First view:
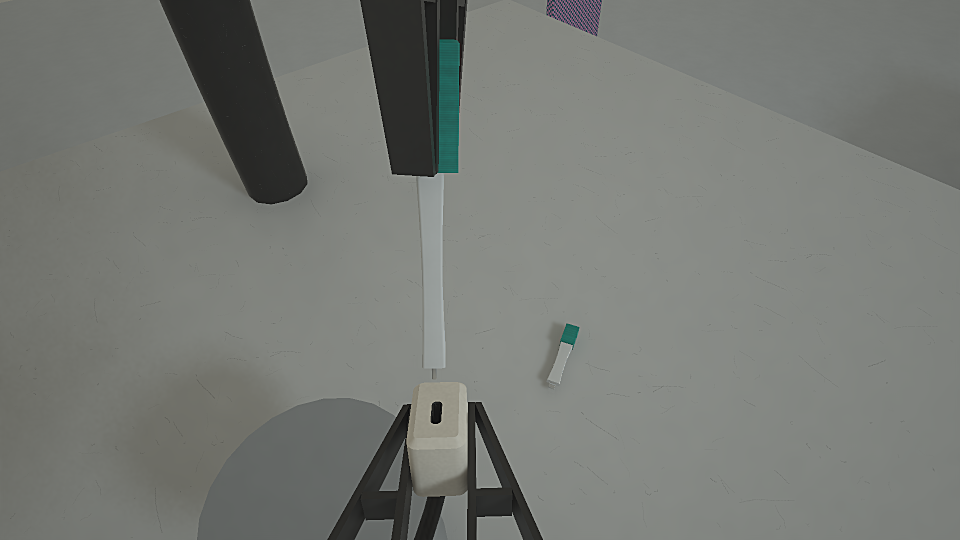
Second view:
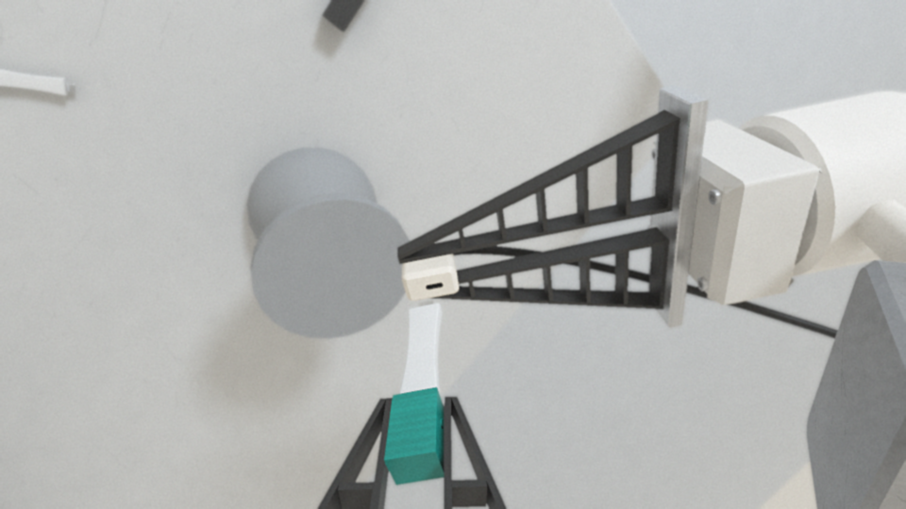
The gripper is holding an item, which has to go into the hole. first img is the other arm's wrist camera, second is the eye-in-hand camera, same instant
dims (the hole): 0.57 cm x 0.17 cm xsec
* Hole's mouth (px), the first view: [436, 412]
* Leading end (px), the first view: [434, 372]
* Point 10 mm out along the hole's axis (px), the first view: [433, 376]
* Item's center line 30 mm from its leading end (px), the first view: [431, 237]
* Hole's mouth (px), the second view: [434, 286]
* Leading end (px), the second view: [425, 302]
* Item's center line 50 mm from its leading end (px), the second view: [418, 424]
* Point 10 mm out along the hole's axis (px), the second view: [435, 304]
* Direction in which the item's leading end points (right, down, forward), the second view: [-0.01, -0.50, 0.87]
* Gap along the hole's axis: 8.2 mm
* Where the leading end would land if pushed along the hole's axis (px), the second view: [425, 288]
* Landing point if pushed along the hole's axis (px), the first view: [437, 401]
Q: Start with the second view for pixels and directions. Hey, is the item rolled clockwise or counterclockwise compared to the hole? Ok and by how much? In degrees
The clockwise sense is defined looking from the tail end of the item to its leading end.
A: Counterclockwise, 3 degrees
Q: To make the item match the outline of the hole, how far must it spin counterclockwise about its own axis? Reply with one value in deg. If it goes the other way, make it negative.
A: -3
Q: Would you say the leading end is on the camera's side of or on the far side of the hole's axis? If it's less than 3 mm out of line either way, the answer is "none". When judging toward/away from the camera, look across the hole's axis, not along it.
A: none
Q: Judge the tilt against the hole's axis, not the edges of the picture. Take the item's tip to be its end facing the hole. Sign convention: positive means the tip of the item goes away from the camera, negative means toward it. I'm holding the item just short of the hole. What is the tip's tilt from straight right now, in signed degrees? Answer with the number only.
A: 2
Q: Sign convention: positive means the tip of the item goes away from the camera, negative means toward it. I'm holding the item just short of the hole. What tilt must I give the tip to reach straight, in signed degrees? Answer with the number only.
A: -2
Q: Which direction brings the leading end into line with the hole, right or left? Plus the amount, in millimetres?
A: Right, 3.2 mm
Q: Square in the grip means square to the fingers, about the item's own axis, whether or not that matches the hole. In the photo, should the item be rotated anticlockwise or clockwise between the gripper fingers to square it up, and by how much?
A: It should be rotated 12° clockwise between the fingers.
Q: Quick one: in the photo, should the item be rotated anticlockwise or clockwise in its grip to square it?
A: It should be rotated clockwise in its grip.
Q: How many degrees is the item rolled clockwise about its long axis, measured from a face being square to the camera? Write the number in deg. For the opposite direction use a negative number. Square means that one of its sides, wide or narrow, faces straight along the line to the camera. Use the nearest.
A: -18
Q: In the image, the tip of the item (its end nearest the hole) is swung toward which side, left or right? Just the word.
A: right
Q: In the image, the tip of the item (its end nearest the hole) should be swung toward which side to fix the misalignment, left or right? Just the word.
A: left
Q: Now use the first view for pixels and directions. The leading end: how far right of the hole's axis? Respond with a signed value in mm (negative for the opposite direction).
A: 0.4
